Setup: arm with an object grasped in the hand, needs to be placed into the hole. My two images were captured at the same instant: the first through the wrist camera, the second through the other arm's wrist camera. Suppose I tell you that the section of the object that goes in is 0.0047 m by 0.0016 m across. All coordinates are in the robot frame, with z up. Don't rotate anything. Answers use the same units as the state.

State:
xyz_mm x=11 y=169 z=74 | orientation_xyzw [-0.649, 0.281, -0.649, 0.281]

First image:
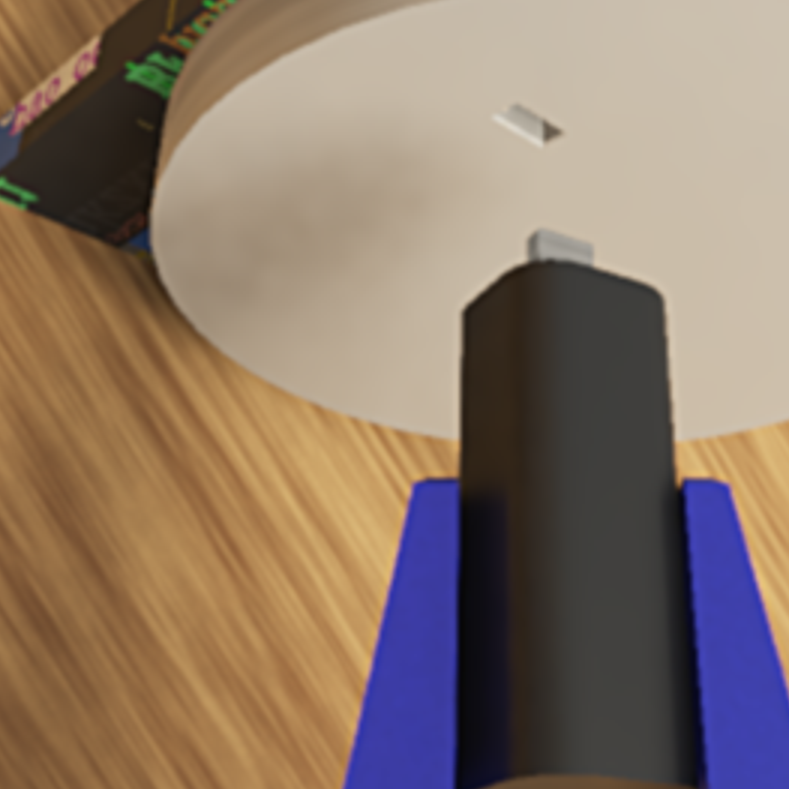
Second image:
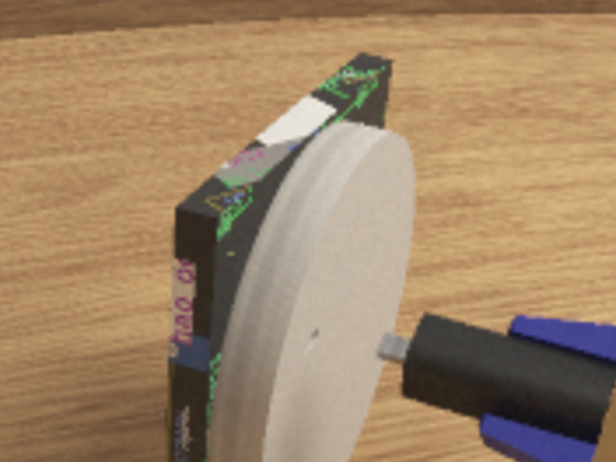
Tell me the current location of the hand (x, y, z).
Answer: x=11 y=169 z=74
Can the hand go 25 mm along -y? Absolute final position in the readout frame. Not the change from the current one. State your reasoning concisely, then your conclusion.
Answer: Now at x=11 y=169 z=74
Move by x=0 y=-25 z=0
x: 11 + 0 = 11
y: 169 - 25 = 144
z: 74 + 0 = 74
Final answer: x=11 y=144 z=74
